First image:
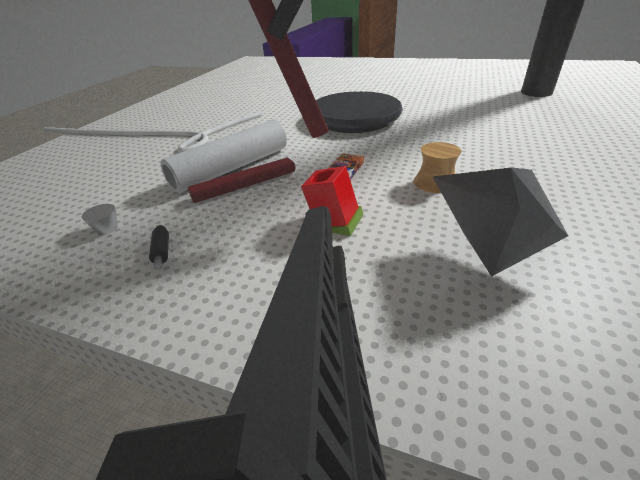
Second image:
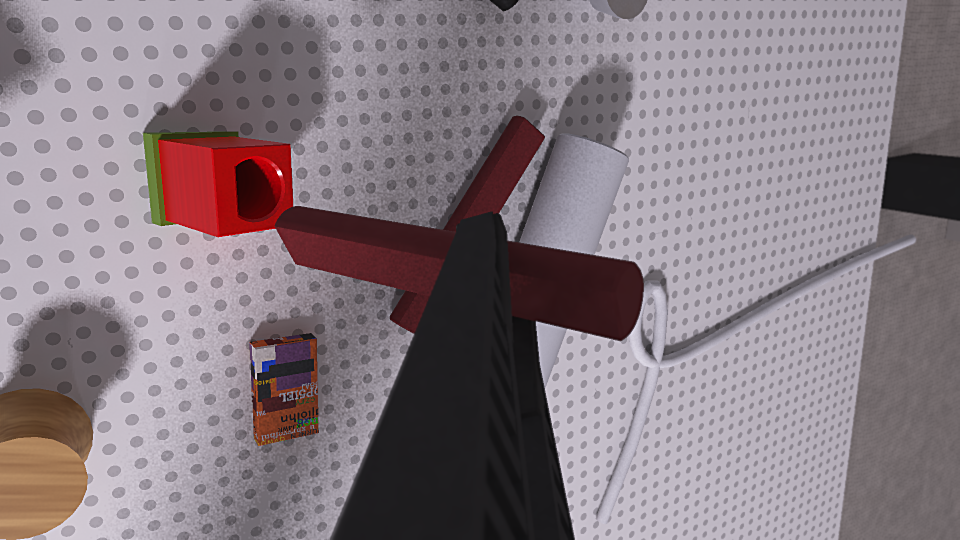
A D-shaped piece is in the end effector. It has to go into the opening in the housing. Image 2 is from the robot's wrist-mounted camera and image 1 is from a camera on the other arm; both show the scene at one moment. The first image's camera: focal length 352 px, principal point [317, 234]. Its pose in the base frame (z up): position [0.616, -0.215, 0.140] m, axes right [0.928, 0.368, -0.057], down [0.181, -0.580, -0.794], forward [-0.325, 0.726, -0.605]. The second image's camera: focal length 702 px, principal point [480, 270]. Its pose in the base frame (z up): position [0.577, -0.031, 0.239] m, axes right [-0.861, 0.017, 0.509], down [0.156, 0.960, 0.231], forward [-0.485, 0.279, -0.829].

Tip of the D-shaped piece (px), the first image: [322, 132]
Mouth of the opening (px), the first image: [323, 175]
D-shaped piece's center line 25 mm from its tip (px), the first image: [307, 99]
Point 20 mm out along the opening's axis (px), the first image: [315, 151]
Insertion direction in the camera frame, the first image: [0.31, 0.82, 0.48]
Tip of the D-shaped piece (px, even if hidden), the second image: [294, 235]
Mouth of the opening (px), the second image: [255, 189]
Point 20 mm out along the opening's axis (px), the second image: [291, 197]
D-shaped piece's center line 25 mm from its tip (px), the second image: [357, 247]
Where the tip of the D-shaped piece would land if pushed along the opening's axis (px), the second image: [242, 220]
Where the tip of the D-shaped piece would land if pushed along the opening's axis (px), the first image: [334, 169]
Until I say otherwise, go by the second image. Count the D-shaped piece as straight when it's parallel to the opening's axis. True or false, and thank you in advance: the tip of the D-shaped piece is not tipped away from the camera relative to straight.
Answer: True
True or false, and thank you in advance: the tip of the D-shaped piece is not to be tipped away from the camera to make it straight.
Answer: False
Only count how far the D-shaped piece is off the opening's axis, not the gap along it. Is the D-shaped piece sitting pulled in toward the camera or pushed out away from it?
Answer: Pulled in toward the camera, 2 mm.
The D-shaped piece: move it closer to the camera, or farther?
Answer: Farther
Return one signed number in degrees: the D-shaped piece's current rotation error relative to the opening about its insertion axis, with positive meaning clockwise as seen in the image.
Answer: -29
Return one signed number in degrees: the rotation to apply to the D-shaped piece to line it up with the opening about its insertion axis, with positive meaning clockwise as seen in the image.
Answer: 29
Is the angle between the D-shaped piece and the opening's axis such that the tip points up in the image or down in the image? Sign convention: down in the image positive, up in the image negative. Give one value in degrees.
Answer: +3
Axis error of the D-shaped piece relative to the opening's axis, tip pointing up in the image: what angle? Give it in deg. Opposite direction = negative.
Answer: -3
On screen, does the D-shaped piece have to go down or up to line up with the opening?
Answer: Up
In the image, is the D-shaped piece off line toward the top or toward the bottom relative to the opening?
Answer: Toward the bottom
